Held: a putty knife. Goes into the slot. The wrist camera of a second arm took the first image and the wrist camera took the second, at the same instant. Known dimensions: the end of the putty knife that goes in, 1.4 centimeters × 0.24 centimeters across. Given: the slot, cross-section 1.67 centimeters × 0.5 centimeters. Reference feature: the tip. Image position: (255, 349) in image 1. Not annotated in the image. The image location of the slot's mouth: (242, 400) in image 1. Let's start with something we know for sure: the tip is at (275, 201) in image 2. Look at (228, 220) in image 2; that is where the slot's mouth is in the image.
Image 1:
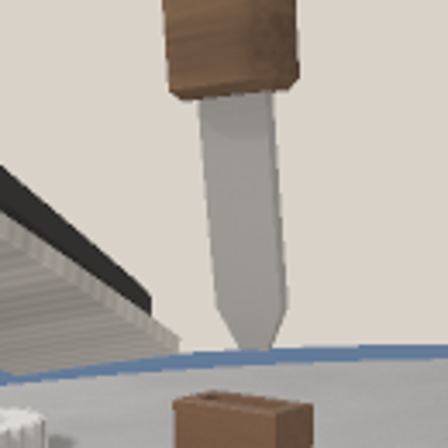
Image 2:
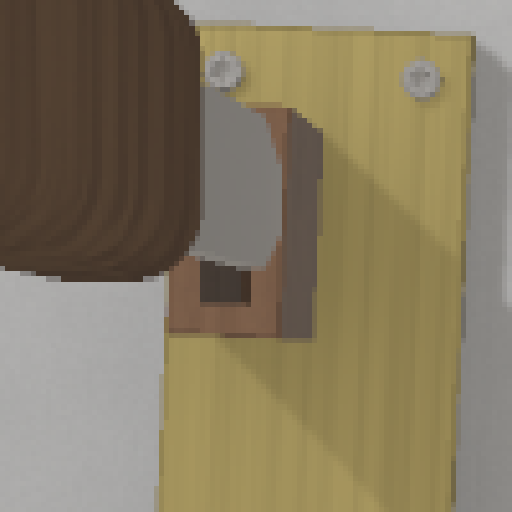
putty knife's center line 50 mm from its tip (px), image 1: (233, 74)
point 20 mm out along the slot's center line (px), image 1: (244, 288)
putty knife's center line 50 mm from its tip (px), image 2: (97, 132)
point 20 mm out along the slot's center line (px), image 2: (195, 208)
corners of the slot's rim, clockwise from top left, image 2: (206, 134), (257, 136), (249, 305), (198, 303)
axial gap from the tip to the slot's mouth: 8.5 mm
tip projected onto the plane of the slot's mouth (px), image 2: (286, 206)
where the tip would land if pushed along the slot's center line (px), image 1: (254, 395)
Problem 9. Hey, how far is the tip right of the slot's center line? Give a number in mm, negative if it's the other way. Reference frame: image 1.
2.2
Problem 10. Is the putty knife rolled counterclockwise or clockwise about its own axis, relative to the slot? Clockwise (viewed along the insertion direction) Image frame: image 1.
counterclockwise
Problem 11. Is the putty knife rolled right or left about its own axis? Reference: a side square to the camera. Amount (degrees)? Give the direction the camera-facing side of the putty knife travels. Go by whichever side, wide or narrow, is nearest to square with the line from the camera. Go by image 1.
left, 35 degrees
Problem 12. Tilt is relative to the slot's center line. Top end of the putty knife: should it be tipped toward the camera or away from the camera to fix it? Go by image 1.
away
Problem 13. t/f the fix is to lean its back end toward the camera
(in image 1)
false
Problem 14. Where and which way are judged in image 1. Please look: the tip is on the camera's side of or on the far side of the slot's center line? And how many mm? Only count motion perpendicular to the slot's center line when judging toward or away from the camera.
far side, 5.5 mm
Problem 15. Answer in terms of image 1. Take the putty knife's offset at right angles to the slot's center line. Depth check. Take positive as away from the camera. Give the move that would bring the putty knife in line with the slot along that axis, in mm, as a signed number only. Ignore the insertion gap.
-5.5
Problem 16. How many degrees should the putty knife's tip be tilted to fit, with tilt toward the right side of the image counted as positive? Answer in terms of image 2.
-8°
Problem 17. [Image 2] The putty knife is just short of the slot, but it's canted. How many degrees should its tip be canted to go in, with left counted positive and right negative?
+8°
